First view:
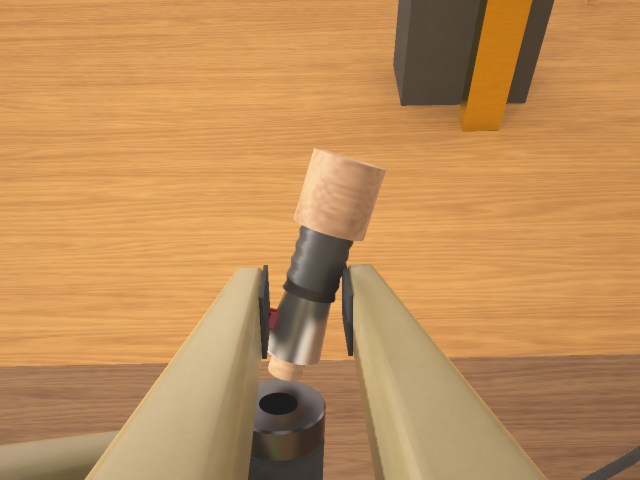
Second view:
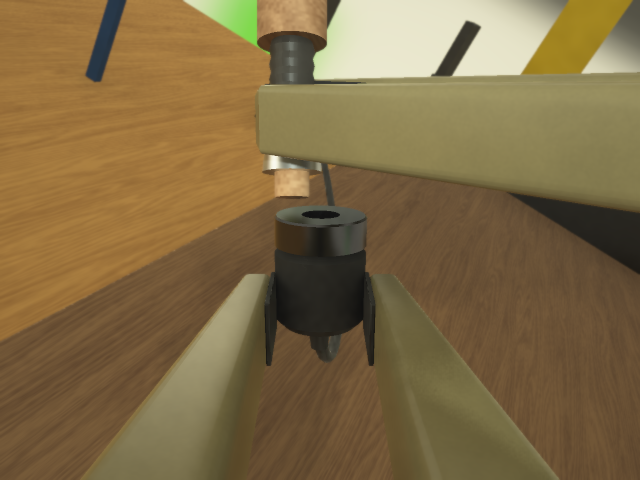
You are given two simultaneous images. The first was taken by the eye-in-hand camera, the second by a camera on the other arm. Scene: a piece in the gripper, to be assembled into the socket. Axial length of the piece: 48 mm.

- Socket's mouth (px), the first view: [278, 403]
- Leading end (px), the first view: [284, 373]
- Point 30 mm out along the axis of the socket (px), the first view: [280, 265]
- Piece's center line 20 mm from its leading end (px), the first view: [311, 286]
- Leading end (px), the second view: [291, 197]
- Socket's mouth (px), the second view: [320, 214]
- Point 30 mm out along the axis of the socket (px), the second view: [322, 64]
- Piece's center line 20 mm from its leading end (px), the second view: [292, 103]
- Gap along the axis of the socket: 3 mm
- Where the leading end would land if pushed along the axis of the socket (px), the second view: [291, 210]
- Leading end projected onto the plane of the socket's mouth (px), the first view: [284, 385]
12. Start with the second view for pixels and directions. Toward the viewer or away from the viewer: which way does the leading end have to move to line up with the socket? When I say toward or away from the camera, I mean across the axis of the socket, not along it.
Toward
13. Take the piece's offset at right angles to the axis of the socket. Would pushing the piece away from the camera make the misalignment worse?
Yes
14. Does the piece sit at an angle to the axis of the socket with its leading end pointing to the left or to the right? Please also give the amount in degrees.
0.2° right
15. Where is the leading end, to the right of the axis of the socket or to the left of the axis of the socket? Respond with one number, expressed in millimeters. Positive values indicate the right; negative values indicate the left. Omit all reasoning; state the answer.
-6
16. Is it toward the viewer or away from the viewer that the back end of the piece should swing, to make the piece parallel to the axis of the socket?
Toward
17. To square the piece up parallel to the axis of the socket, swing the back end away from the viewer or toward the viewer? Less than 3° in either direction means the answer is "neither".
Toward
